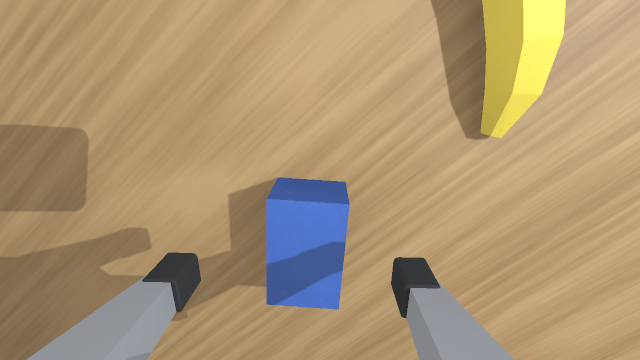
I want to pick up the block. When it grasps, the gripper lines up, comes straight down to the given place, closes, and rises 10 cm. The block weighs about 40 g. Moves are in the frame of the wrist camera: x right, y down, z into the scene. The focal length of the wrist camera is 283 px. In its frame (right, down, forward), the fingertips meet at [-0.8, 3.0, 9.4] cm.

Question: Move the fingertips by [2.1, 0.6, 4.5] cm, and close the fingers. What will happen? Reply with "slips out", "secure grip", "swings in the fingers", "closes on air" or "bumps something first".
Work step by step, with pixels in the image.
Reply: Open fingertips: [281, 252] and [411, 254]
Their height above the table: 0.8 cm
Way in: a finger hits the block at [272, 266].
Answer: bumps something first

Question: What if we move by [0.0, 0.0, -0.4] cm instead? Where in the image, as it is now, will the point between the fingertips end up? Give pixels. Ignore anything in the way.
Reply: [294, 273]

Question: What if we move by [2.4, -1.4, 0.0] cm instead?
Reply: [367, 228]
